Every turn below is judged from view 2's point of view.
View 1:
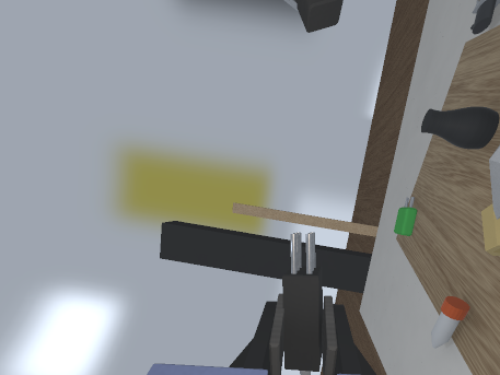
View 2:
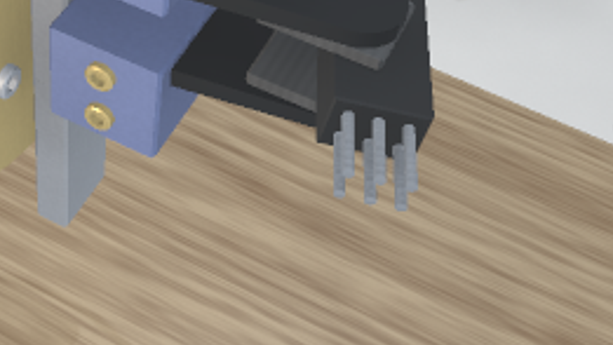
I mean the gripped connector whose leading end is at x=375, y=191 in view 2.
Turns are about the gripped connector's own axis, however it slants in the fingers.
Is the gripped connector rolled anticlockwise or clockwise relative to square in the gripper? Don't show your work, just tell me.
Clockwise
